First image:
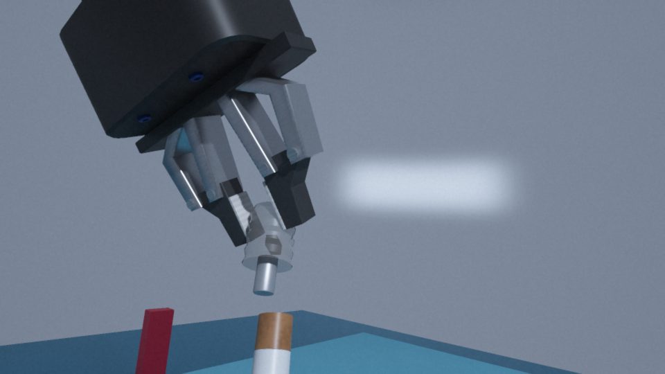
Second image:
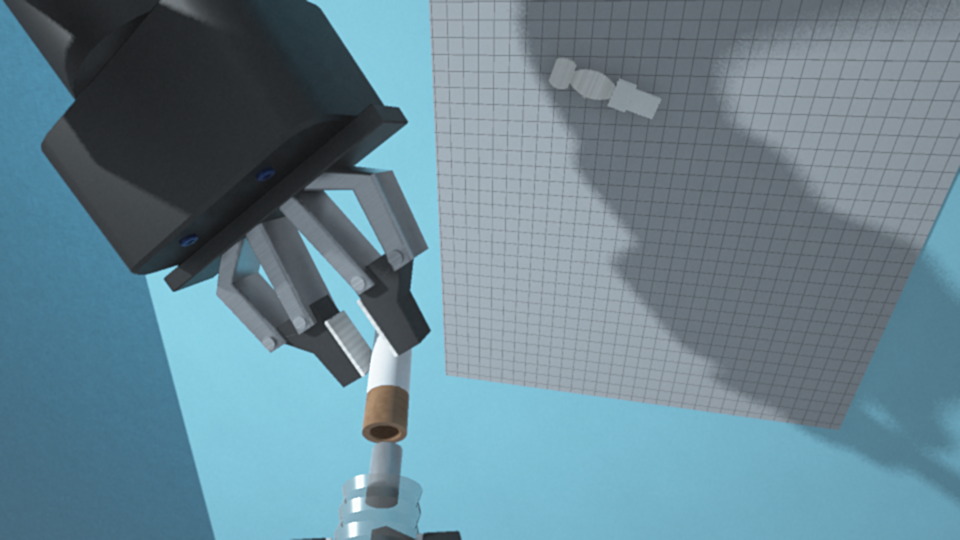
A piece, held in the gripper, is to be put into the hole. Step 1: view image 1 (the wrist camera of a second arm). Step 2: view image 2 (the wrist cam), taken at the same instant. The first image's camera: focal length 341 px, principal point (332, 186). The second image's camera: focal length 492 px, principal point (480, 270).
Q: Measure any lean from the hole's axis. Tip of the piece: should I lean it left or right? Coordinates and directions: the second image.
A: Left.
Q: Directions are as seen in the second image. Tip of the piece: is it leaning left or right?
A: Right.
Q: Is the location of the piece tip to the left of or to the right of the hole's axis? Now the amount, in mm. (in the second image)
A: Right, 1.3 mm
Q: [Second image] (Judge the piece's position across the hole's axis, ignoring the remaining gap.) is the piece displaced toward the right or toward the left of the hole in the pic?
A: toward the right
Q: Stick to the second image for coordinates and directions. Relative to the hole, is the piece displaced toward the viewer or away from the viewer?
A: Toward the viewer
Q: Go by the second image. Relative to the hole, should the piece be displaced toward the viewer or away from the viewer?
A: Away from the viewer
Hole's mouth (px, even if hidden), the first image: (275, 316)
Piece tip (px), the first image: (263, 293)
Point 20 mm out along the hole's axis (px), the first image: (280, 266)
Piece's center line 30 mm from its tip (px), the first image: (272, 223)
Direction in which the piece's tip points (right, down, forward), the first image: [-0.03, 0.85, -0.52]
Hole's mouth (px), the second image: (384, 433)
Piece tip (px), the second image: (387, 448)
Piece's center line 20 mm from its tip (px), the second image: (378, 526)
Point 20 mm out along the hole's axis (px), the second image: (378, 503)
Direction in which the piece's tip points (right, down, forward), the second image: [-0.03, -0.69, 0.72]
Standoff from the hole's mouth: 7.7 mm
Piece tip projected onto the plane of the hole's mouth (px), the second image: (389, 423)
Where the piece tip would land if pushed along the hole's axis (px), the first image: (260, 314)
